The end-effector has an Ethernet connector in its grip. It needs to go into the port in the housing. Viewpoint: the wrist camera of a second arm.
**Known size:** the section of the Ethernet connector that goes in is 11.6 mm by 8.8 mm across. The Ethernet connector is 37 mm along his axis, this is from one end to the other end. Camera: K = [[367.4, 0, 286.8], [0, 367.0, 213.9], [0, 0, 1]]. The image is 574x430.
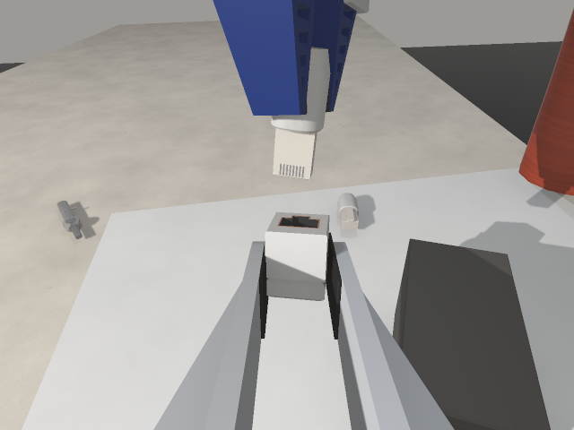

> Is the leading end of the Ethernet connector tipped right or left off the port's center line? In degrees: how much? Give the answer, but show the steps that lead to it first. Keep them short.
Leading end at [292, 174]
10 mm back along its center line: [295, 143]
If it were straight, that would be at [293, 142]
The difference has a component of 2.5 px right
At about 3.29 px/mm, that's 2.5 / 3.29 = 0.8 mm
Its rear end leans asin(0.8 / 10) = 5° that way, so its leading end points left
Final answer: left, 5°
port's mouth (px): [299, 222]

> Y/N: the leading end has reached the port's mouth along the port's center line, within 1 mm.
no
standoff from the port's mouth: 15.7 mm
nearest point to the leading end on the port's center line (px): [300, 175]
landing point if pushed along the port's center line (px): [292, 220]
